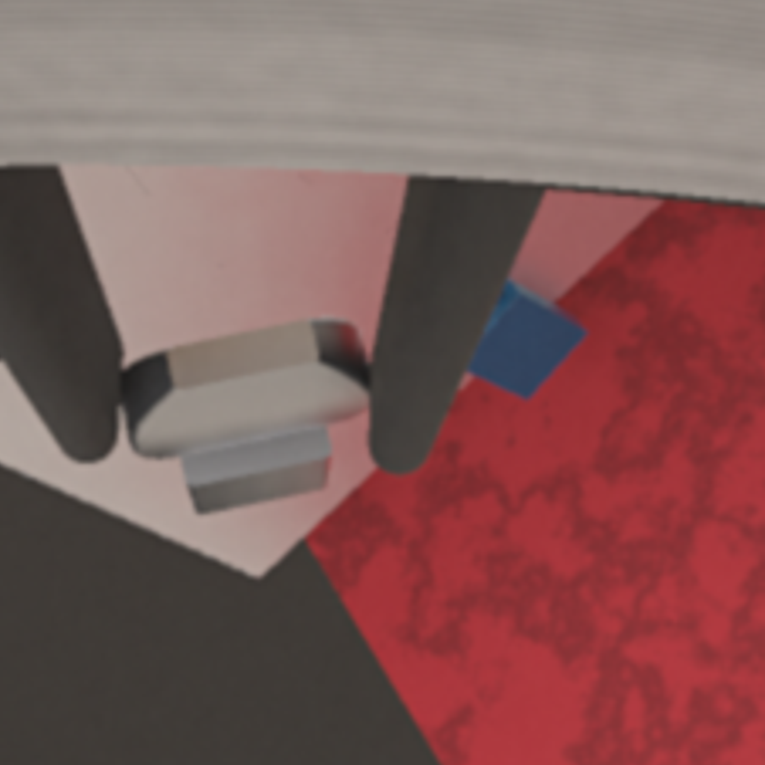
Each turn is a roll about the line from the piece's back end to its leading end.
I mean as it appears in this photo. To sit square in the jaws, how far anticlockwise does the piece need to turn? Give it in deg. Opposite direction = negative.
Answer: -14
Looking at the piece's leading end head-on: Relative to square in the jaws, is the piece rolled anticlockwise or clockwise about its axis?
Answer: clockwise
